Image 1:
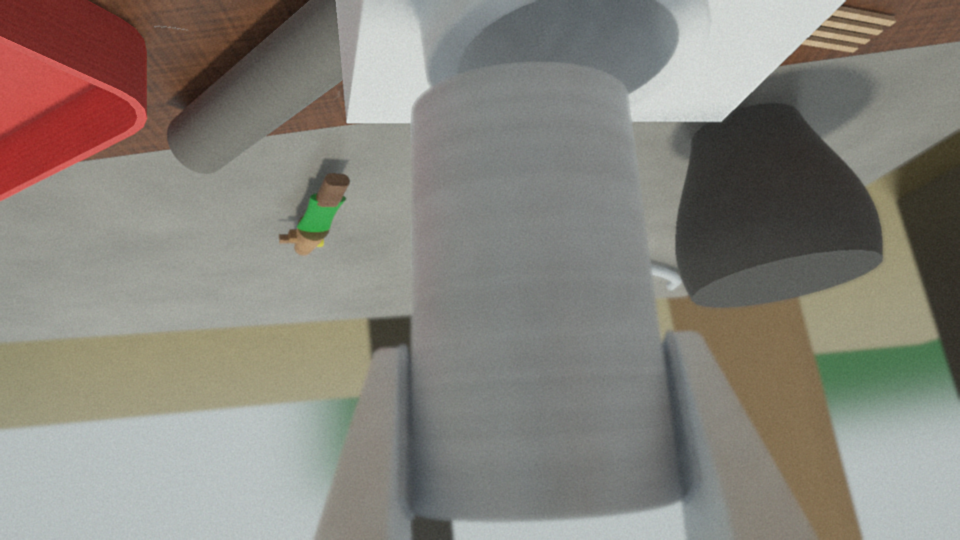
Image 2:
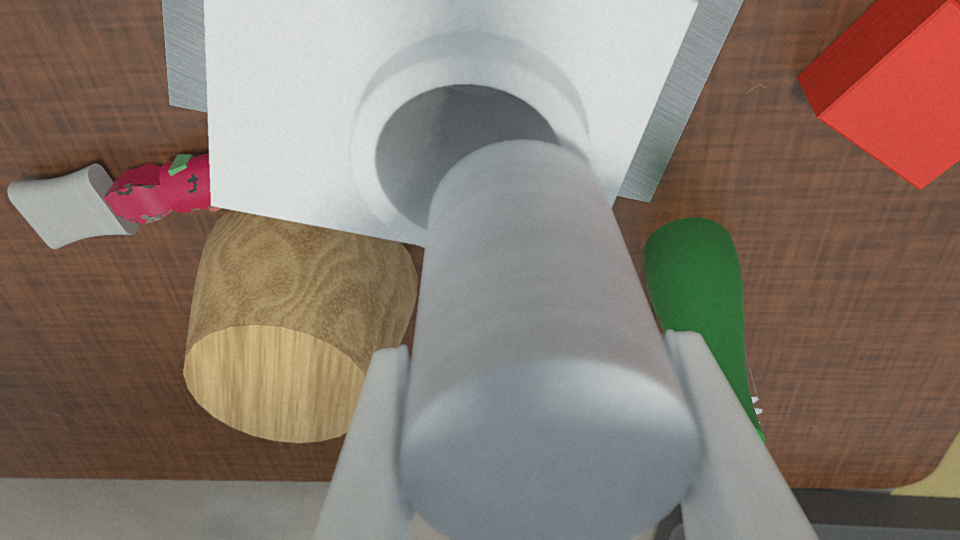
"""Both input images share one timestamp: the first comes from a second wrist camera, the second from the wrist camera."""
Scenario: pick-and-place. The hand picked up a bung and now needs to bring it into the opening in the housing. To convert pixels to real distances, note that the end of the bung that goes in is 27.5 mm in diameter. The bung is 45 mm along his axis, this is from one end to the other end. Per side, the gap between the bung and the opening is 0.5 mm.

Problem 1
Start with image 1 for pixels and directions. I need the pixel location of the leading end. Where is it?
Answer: (519, 110)
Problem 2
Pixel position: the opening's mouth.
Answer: (567, 62)
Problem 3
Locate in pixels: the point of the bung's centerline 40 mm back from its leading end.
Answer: (542, 451)
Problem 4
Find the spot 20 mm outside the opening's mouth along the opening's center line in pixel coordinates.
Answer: (595, 205)
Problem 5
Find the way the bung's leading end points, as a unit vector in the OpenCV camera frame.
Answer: [-0.06, -0.98, 0.18]
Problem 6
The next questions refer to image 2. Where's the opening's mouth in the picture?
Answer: (468, 168)
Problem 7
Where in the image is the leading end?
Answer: (518, 221)
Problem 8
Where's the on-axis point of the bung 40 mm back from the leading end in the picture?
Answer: (544, 428)
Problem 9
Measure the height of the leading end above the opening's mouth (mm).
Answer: 8.0 mm
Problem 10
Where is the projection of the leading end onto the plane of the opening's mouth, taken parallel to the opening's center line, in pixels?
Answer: (519, 187)
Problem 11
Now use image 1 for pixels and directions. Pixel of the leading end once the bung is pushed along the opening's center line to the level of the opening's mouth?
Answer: (509, 53)
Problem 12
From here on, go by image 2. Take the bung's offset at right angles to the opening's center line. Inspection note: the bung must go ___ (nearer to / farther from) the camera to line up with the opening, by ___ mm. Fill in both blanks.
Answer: Nearer to, 3.0 mm
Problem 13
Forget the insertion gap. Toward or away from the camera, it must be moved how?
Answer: Toward the camera
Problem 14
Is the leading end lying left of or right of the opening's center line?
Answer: right
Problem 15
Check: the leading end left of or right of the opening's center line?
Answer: right
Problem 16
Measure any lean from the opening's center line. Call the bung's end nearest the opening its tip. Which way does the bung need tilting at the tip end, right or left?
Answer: Right
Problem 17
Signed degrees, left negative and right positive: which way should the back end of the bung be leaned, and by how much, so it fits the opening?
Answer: -4°
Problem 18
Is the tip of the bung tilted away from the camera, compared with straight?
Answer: Yes
